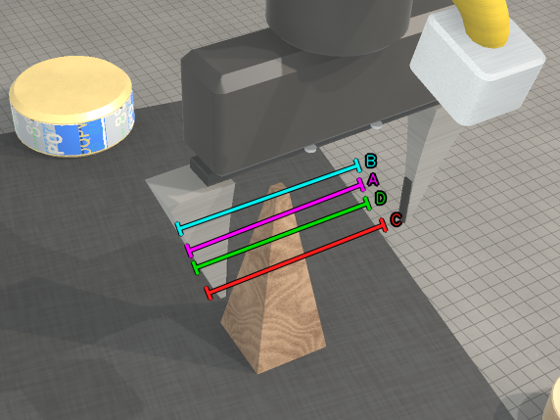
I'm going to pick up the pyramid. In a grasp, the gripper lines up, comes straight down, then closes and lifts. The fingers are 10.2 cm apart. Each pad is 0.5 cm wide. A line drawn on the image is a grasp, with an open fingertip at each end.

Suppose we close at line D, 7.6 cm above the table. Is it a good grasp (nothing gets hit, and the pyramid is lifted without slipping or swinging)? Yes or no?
Yes
